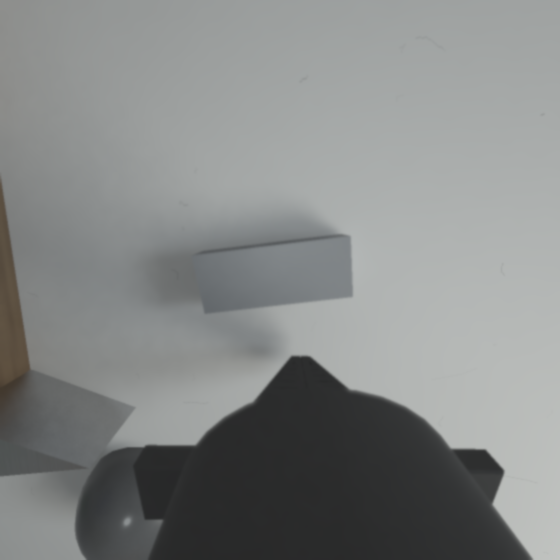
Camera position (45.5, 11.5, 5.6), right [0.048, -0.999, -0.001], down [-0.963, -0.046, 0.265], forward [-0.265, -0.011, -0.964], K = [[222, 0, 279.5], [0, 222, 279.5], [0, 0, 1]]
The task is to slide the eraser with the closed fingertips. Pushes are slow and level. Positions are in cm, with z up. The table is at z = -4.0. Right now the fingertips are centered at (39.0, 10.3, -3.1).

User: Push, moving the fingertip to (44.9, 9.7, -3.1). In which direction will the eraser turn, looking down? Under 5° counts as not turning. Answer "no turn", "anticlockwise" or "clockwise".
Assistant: anticlockwise

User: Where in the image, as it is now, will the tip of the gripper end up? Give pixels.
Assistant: (327, 237)

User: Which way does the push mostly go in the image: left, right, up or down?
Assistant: up
